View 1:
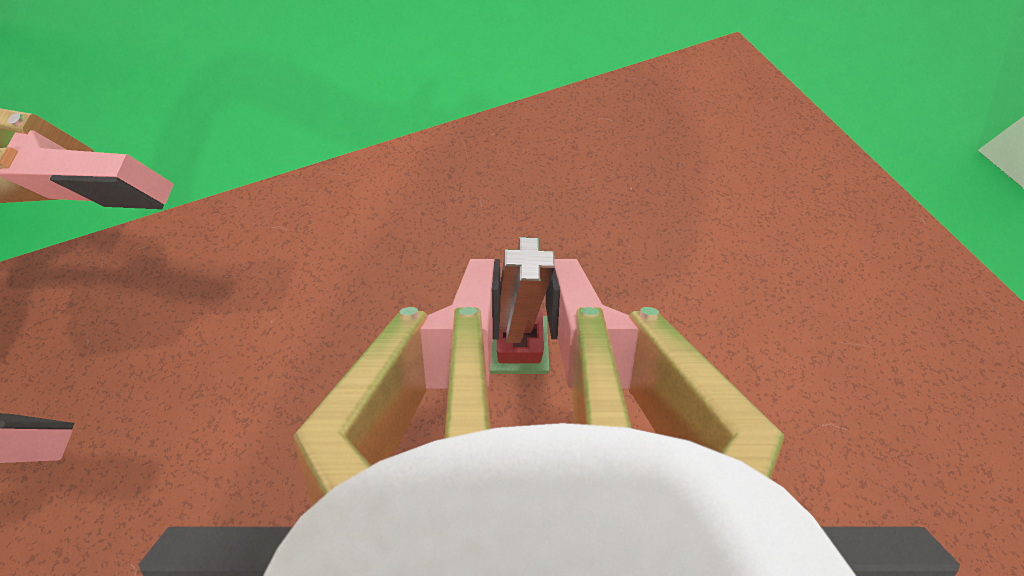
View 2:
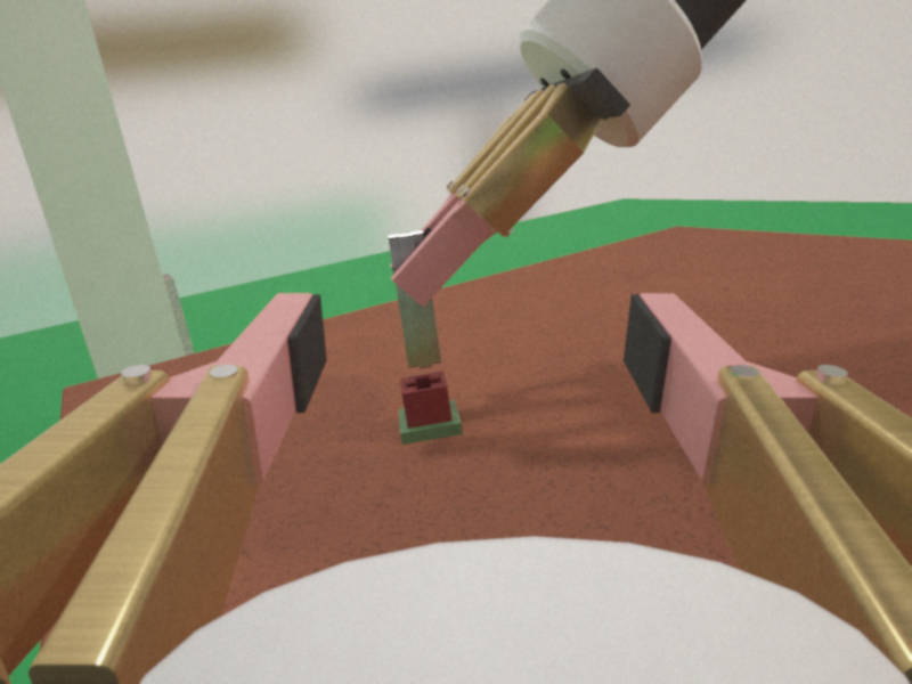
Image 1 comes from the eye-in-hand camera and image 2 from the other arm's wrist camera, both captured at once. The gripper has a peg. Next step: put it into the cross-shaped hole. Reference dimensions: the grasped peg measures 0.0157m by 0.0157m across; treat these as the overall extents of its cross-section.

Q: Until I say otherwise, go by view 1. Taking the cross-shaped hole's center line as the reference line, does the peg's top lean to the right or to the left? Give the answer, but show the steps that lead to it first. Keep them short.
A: Tip at (513, 326)
50 mm back along its center line: (525, 274)
If it were straight, that would be at (514, 273)
The difference has a component of 11.7 px to the right
At about 2.95 px/mm, that's 11.7 / 2.95 = 4.0 mm
Its top leans asin(4.0 / 50) = 5° that way, so its tip points to the left
Final answer: right
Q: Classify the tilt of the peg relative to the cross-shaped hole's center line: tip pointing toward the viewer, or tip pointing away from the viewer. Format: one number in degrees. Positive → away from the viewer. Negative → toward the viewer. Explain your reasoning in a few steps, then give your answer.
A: Tip at (513, 326)
50 mm back along its center line: (525, 274)
If it were straight, that would be at (514, 273)
The difference has a component of 0.9 px toward the viewer
At about 2.6 px/mm, that's 0.9 / 2.6 = 0.3 mm
Its top leans asin(0.3 / 50) = 0° that way
Final answer: 0
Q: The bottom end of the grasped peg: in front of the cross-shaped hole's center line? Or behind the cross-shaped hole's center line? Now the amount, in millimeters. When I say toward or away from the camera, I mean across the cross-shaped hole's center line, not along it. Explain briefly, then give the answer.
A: View 1: tip at (513, 326), cross-shaped hole at (520, 329)
View 2: tip at (424, 364), cross-shaped hole at (423, 382)
Let g be the gap along the axis, d the offset away from view 1's camera, and s the offset to the right in view 1
s ≈ -3.2 mm
In view 1 it looks 1.3 mm out along the axis: 0.35 g + 0.94 d + 0.02 s = 1.3
In view 2 it looks 8.2 mm out along the axis: 0.93 g + 0.01 d + 0.36 s = 8.2
Solving: g = 10.1 mm, d = -2.3 mm
Final answer: 2.3 mm in front
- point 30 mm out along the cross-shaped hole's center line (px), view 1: (521, 303)
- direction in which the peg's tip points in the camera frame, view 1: [-0.08, 0.42, 0.90]
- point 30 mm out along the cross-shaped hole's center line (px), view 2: (413, 323)
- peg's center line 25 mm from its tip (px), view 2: (417, 312)
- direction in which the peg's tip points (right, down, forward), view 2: [0.13, 0.96, 0.23]
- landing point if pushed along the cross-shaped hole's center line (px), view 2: (427, 383)
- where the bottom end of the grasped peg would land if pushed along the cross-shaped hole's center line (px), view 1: (513, 334)
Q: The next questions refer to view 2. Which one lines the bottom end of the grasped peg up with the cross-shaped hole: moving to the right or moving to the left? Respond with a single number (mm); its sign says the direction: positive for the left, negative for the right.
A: +2.2
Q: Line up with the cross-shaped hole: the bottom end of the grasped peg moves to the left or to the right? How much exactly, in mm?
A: 2.2 mm left
